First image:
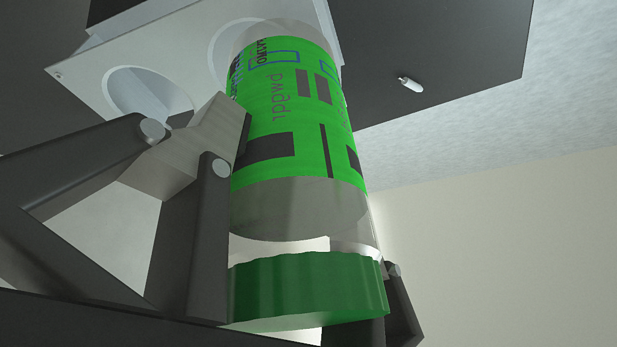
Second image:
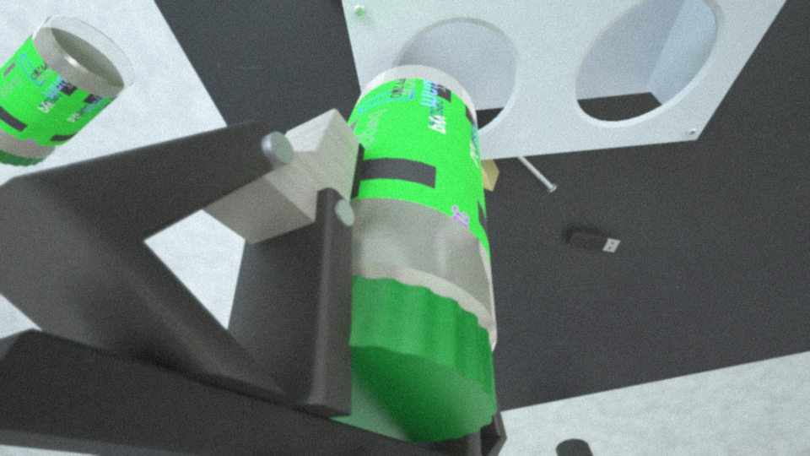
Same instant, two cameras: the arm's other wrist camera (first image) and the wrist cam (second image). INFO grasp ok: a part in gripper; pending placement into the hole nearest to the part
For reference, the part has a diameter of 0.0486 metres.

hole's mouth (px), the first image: (259, 70)
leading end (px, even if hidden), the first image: (282, 67)
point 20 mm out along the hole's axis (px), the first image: (253, 94)
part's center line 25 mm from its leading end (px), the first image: (285, 105)
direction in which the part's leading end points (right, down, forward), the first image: [-0.09, -0.84, 0.54]
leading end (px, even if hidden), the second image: (414, 125)
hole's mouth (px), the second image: (454, 89)
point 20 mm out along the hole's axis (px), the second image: (460, 117)
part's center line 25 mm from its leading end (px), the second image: (409, 160)
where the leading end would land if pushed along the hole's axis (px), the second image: (413, 106)
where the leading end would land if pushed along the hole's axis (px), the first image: (285, 51)
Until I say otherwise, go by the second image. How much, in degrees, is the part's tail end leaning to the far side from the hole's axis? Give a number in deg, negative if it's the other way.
-7
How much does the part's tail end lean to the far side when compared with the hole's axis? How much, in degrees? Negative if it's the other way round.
-7
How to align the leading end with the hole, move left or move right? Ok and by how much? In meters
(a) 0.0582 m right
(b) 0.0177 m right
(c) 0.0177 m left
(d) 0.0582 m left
b
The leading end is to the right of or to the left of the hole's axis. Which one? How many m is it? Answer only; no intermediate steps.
0.0177 m left
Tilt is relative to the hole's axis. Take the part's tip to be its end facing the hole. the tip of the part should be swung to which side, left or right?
left
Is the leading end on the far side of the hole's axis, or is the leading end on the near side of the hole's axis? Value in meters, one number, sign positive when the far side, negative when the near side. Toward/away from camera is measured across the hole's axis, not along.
+0.0042
